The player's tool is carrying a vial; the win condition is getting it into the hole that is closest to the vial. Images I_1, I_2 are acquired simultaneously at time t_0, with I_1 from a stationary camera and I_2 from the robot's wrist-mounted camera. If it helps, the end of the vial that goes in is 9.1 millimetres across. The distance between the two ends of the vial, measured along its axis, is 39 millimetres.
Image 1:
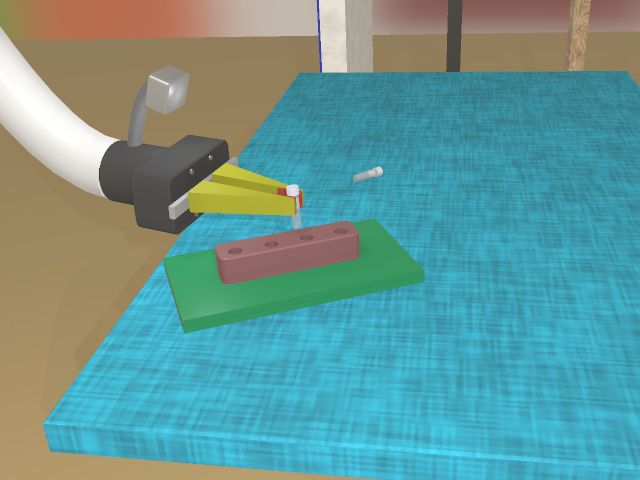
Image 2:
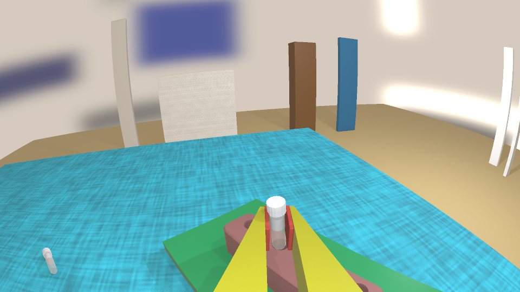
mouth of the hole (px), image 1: (306, 237)
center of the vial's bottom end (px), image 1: (297, 226)
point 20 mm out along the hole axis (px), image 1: (305, 217)
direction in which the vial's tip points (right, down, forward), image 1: [0.10, 0.93, 0.35]
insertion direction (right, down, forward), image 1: [0.05, 0.89, 0.44]
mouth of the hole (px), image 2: (280, 244)
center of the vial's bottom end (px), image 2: (279, 245)
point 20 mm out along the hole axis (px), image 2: (280, 223)
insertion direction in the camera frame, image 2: [0.03, 0.94, 0.33]
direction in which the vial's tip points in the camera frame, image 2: [0.10, 0.90, 0.41]
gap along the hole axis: 8.6 mm
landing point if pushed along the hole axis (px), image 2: (279, 253)
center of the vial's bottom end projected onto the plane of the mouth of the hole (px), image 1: (297, 235)

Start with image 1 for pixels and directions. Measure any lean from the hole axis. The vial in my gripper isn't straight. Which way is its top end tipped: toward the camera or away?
Away from the camera.

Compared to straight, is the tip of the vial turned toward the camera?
Yes

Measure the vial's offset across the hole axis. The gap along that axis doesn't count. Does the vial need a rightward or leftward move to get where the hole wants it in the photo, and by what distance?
Rightward, 8.1 mm

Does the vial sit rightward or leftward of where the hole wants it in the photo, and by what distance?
Leftward, 8.1 mm

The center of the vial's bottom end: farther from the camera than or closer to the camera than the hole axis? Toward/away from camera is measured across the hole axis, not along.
farther

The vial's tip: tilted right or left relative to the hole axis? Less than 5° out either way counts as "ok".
ok
